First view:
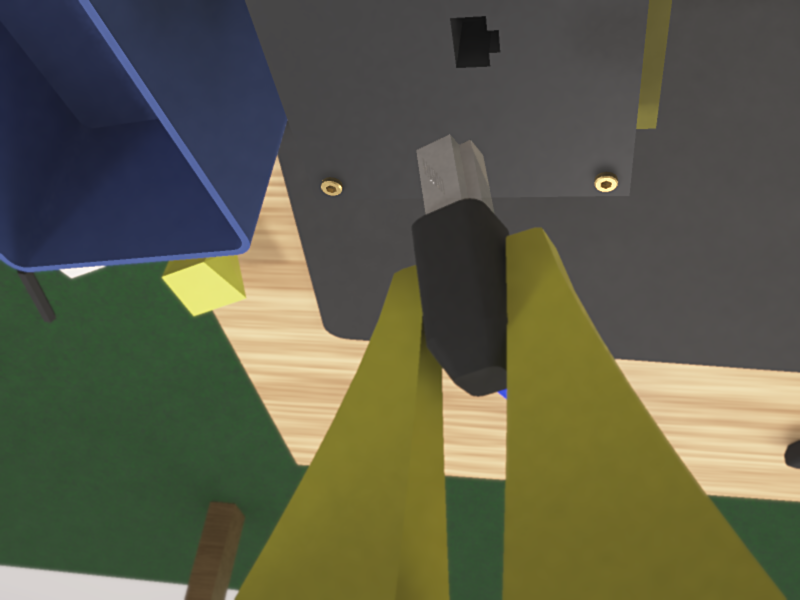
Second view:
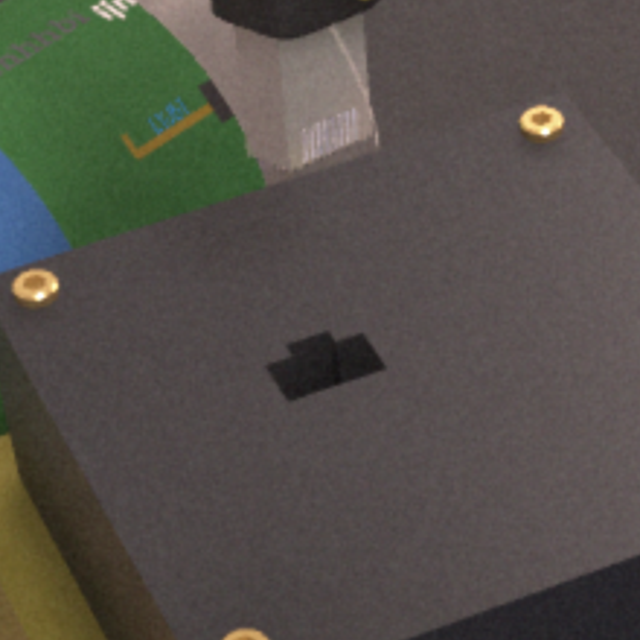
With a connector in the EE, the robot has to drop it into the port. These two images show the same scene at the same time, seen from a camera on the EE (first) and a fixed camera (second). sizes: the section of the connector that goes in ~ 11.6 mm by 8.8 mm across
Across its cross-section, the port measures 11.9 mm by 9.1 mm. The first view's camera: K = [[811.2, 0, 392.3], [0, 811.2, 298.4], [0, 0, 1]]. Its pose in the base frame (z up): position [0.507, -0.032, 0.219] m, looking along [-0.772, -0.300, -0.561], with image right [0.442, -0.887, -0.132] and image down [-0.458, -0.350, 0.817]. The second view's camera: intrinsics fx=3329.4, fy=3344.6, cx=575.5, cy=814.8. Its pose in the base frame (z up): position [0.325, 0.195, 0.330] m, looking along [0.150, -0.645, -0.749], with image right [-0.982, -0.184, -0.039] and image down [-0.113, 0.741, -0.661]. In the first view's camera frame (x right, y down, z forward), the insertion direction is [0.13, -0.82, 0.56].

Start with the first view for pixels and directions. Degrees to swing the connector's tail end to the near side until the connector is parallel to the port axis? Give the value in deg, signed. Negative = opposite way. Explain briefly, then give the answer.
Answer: If it were straight, the connector would be seen about 46° from end-on
It's seen about 50° from end-on
Its tail end leans 50 - 46 = 4° to the far side, so its tip points to the near side
Final answer: +4
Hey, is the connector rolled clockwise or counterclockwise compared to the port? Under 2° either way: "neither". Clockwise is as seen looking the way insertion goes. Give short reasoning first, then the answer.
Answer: Across its tip, its midline runs from (426,169) to (470,149)
Matched to the port, that would run from (423,163) to (473,154)
So it's rolled about 21° counterclockwise
Final answer: Counterclockwise
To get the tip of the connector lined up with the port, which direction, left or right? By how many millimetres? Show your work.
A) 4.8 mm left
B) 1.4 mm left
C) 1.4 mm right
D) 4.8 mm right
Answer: Tip at (448,159), port at (470,42)
Gap along the axis ≈ 30.8 mm
Pushed straight in, it lands at (463,46)
Its miss has a component of 6.9 px left
Scale that way ≈ 5.1 px/mm
Offset = 6.9 / 5.1 = 1.4 mm
Final answer: C
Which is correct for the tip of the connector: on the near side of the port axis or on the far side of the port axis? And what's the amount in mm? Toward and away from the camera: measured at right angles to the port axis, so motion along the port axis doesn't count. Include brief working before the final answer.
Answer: The first view: tip at (448,159), port at (470,42)
The second view: tip at (310,146), port at (325,367)
Let g be the gap along the axis, d the offset away from the first view's camera, and s the offset to the right in the first view
s ≈ -1.3 mm
In the first view it looks 19.7 mm out along the axis: 0.61 g + 0.79 d + 0.01 s = 19.7
In the second view it looks 1.2 mm across the axis (right is positive): 0.99 d - 0.12 s = 1.2
Solving: g = 31.0 mm, d = 1.1 mm
Final answer: Far side, 1.1 mm
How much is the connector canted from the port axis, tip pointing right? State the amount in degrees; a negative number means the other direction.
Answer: -13
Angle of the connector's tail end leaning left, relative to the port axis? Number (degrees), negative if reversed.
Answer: -13
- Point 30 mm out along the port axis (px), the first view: (457,152)
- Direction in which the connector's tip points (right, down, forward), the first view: [-0.09, -0.85, 0.51]
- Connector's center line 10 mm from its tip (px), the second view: (301,55)
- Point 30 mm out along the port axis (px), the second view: (298,147)
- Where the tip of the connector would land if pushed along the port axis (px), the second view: (337,373)
